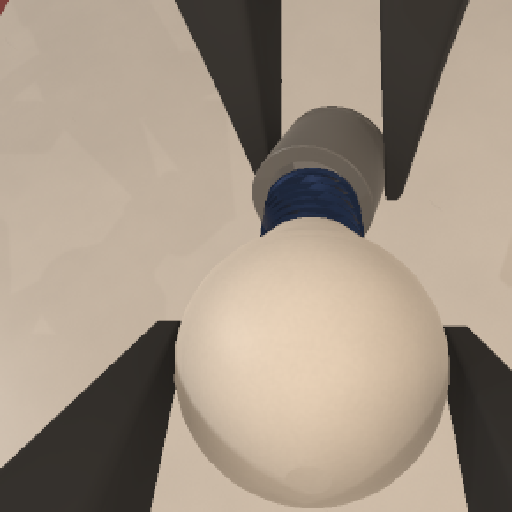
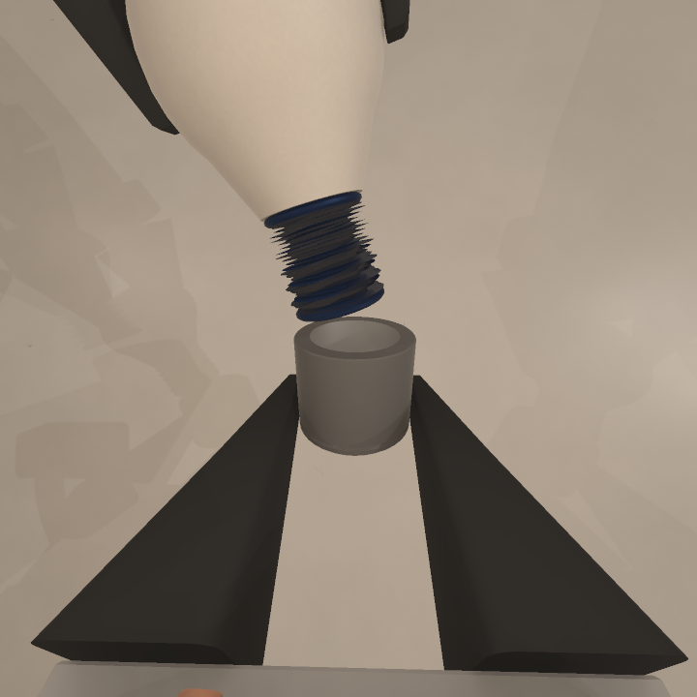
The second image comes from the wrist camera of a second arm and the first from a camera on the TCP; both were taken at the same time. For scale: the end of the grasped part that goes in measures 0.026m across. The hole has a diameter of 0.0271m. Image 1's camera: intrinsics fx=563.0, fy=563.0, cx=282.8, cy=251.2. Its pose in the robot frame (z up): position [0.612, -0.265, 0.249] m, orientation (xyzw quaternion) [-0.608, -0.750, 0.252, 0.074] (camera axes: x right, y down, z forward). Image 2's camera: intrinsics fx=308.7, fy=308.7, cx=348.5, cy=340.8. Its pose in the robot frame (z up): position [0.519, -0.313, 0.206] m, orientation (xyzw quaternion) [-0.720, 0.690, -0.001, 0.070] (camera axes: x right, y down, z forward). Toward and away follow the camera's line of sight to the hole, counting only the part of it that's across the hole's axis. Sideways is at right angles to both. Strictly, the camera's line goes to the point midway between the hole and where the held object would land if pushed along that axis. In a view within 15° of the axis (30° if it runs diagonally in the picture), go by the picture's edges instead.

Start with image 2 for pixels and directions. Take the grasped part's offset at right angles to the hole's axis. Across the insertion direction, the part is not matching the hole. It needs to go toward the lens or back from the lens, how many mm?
Back from the lens, 4.5 mm.
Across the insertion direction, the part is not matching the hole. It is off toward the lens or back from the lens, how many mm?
Toward the lens, 4.5 mm.
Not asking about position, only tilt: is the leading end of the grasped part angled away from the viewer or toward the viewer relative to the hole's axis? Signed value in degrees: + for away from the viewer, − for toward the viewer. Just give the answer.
-1
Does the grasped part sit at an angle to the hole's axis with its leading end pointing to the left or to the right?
Right
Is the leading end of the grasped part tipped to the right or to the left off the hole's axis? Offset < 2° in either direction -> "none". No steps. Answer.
Right
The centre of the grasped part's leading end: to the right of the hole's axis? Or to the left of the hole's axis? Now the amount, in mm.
Left, 4.0 mm
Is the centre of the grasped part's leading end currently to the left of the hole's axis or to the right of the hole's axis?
Left
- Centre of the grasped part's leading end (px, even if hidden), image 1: (312, 208)
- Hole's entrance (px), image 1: (310, 204)
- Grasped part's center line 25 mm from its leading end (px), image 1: (311, 262)
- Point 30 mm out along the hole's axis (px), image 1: (277, 263)
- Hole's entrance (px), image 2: (354, 334)
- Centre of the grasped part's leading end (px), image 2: (340, 305)
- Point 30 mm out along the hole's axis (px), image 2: (355, 228)
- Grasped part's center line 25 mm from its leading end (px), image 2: (312, 210)
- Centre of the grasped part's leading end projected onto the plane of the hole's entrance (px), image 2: (341, 339)
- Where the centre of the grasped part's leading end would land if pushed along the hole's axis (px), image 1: (321, 190)
